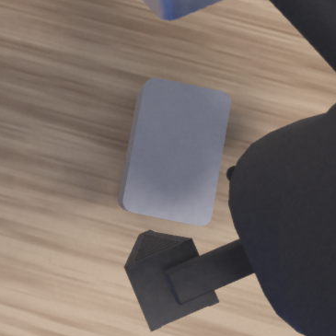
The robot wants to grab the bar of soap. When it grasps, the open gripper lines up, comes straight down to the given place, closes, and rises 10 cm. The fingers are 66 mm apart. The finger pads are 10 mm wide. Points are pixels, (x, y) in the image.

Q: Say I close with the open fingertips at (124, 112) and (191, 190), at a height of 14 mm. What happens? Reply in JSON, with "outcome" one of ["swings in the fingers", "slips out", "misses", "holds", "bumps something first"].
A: {"outcome": "bumps something first"}
